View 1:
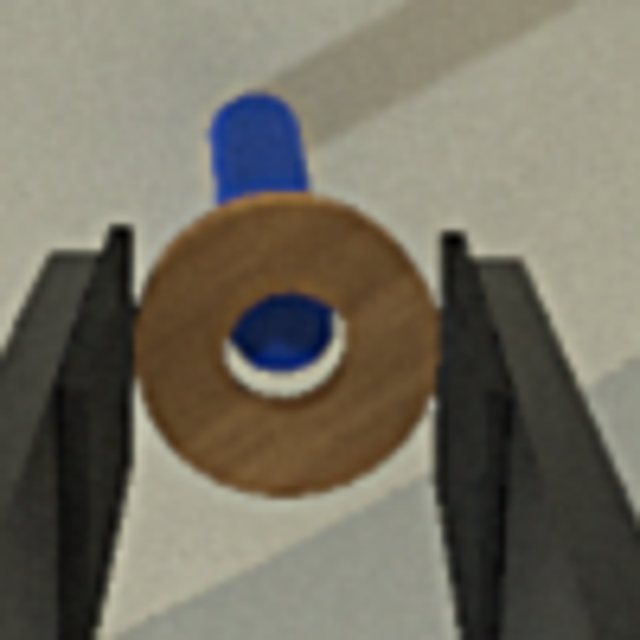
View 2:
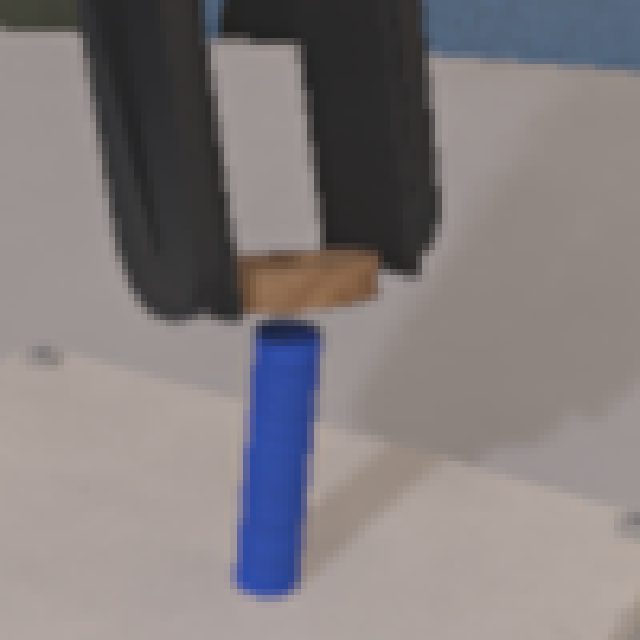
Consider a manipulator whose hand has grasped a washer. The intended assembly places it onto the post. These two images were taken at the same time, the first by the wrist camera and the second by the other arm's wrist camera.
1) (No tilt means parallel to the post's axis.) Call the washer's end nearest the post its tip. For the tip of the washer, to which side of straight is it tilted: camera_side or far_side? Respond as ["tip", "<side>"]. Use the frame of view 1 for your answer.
["tip", "far_side"]

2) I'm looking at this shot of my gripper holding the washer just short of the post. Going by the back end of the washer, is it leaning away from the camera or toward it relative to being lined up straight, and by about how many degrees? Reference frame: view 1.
Toward the camera, 17°

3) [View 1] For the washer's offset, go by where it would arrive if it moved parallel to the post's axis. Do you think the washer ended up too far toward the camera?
Yes

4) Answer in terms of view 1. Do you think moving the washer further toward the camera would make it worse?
Yes

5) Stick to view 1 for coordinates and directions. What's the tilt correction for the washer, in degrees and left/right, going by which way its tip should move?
3° right

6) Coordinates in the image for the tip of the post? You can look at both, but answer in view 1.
x=282, y=328

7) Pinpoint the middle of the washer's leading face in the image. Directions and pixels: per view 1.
x=282, y=337

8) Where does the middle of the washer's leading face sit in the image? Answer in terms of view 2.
x=283, y=300

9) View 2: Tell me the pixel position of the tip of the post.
x=289, y=330

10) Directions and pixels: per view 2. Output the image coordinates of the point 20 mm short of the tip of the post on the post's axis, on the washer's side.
x=303, y=168

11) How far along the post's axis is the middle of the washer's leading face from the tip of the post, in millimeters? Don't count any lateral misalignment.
3 mm

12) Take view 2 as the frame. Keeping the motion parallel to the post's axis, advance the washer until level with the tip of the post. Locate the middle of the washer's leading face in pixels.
x=281, y=327

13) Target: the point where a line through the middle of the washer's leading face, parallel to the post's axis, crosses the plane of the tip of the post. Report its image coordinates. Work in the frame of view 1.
x=279, y=314
